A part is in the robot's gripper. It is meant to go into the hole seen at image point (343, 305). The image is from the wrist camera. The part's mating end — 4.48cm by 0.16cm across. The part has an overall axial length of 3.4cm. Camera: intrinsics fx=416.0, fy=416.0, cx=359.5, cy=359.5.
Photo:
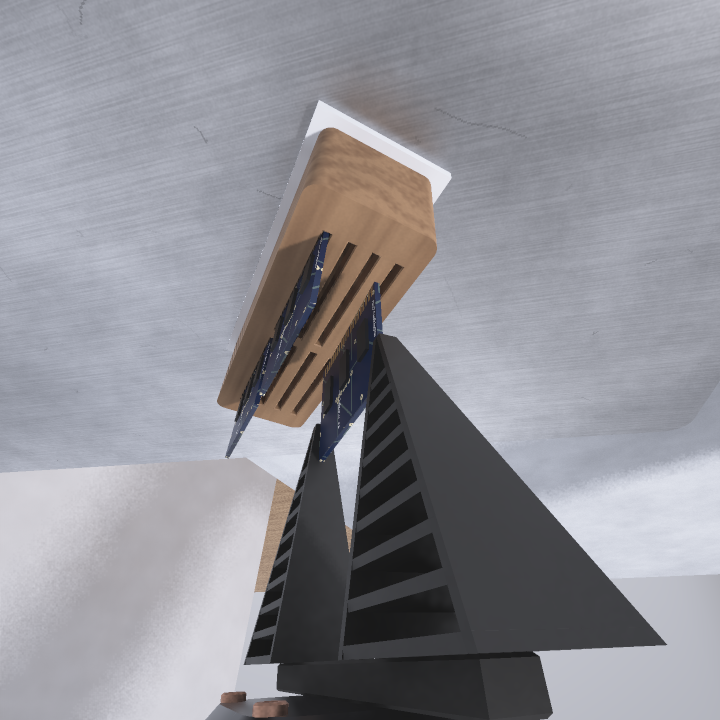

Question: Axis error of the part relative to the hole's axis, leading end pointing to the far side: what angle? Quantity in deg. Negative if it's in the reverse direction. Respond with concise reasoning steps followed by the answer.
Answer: If it were straight, the part would be seen about 47° from end-on
It's seen about 47° from end-on
Its tail end leans 47 - 47 = 0°
Answer: 0

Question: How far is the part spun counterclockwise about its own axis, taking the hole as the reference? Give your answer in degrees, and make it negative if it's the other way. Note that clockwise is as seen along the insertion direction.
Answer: 4

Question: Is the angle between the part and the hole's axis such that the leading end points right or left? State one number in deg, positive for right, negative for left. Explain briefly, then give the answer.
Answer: Leading end at (348, 332)
30 mm back along its center line: (347, 413)
If it were straight, that would be at (339, 412)
The difference has a component of 8.3 px right
At about 3.67 px/mm, that's 8.3 / 3.67 = 2.3 mm
Its tail end leans asin(2.3 / 30) = 4° that way, so its leading end points left
Answer: -4

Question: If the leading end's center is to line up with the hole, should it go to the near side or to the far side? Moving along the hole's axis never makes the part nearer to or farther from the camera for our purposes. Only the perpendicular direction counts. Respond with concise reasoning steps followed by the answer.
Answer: Leading end at (348, 332), hole at (343, 305)
Gap along the axis ≈ 10.1 mm
Pushed straight in, it lands at (350, 310)
Its miss has a component of 3.9 px to the far side
Scale that way ≈ 2.2 px/mm
Offset = 3.9 / 2.2 = 1.8 mm
Answer: Near side
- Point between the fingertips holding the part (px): (348, 389)
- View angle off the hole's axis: 43°
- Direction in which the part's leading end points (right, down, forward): [-0.01, -0.78, 0.63]
